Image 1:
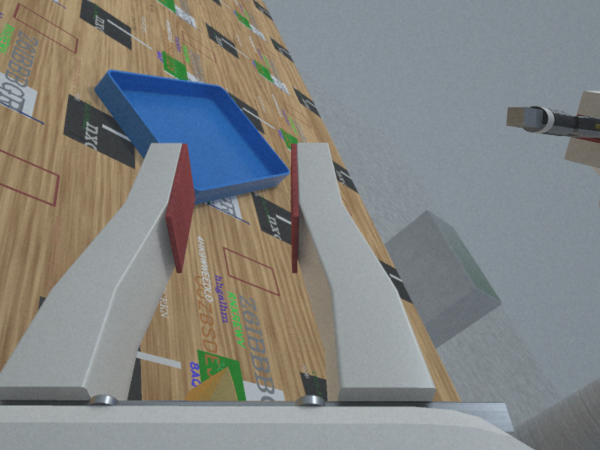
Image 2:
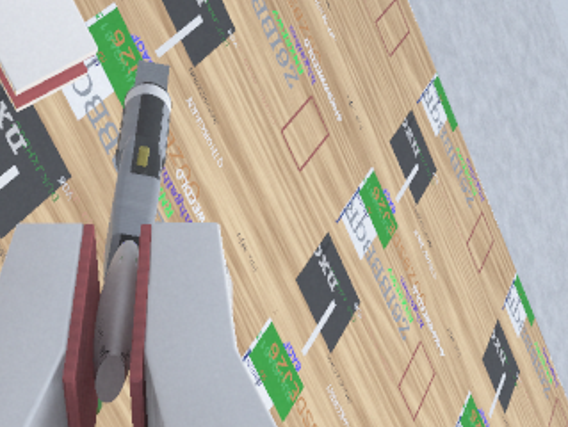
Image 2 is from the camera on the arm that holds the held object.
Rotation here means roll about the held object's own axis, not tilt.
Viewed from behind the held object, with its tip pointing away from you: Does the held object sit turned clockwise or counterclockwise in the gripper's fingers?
Clockwise
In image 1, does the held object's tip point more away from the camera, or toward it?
Toward
